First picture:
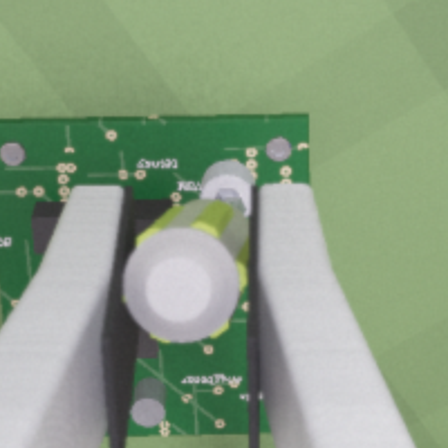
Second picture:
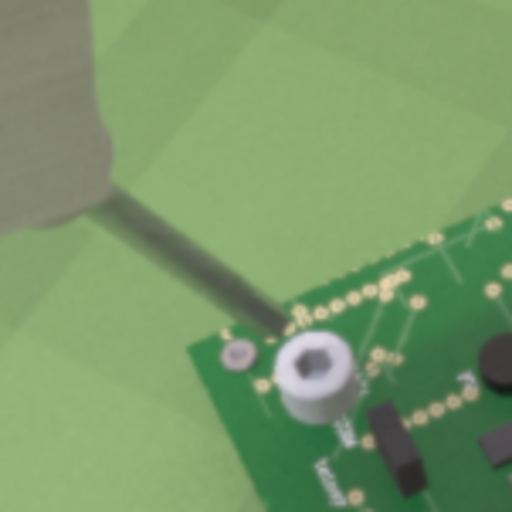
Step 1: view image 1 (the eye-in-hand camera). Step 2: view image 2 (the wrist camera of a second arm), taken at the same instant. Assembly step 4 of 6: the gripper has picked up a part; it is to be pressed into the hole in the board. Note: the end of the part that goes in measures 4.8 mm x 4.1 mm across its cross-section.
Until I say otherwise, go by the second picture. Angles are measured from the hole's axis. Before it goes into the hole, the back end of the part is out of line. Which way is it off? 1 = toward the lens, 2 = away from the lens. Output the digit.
1
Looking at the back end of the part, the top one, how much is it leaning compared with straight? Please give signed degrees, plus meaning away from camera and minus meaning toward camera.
-6°
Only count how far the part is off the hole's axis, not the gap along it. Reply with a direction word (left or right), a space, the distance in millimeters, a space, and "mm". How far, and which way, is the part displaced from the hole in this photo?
left 3.2 mm
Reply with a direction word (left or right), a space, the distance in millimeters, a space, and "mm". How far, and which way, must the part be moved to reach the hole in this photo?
right 3.2 mm
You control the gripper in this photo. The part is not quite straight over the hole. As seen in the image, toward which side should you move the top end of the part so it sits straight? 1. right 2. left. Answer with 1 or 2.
1
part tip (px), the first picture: [233, 209]
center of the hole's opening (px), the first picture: [227, 200]
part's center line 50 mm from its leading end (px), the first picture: [208, 246]
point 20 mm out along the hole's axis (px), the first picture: [224, 253]
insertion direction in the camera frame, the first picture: [-0.03, -0.44, 0.90]
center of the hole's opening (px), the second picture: [313, 363]
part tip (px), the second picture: [274, 323]
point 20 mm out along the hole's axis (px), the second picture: [288, 275]
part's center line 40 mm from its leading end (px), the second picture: [105, 203]
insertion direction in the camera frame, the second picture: [0.05, 0.58, 0.81]
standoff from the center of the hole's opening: 9.7 mm
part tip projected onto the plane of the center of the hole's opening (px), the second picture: [286, 364]
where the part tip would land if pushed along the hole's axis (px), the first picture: [234, 185]
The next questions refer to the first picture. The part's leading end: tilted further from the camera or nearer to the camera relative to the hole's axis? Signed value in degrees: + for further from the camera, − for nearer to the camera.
20
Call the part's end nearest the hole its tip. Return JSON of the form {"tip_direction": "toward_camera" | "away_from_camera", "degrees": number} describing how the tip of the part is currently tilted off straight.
{"tip_direction": "away_from_camera", "degrees": 20}
